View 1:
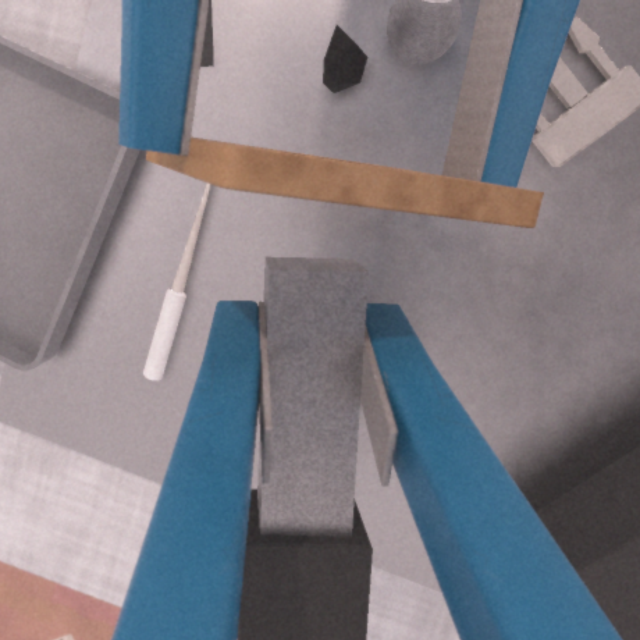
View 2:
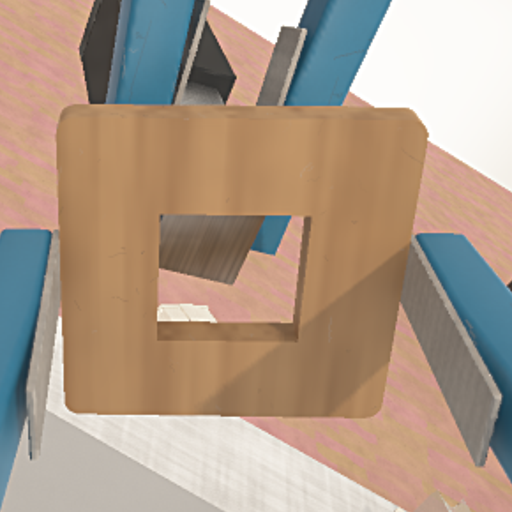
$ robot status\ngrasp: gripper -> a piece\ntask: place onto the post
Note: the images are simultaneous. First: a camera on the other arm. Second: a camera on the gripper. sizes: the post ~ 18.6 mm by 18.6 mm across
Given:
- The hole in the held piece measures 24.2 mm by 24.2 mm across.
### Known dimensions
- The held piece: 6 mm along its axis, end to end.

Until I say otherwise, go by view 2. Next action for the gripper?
Swing the piece's tail end 5° right and 6° farther from the camera, pivoting on its leading end. Twist it 18° clockwise, as seen from its tail end. Move the piece 2.1 mm left and 2.7 mm farther from the camera. Then push it straight on.

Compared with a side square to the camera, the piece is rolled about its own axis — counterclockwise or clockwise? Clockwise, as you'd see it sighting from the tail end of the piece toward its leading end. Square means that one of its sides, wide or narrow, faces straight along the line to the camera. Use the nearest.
Clockwise

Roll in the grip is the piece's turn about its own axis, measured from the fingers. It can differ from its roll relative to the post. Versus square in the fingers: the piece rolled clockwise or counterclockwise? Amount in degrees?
0°
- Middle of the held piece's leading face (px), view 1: (318, 190)
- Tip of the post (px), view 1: (313, 263)
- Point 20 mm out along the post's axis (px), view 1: (318, 160)
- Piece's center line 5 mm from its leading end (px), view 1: (323, 164)
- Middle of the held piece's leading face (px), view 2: (228, 262)
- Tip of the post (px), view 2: (206, 235)
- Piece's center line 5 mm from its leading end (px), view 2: (230, 277)
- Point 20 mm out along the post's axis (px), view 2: (226, 297)
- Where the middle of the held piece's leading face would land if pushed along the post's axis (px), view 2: (213, 219)
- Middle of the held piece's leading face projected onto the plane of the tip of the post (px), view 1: (315, 266)

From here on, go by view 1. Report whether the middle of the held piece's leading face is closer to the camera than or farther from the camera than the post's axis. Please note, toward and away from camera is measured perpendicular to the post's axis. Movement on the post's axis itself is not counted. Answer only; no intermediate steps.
Closer
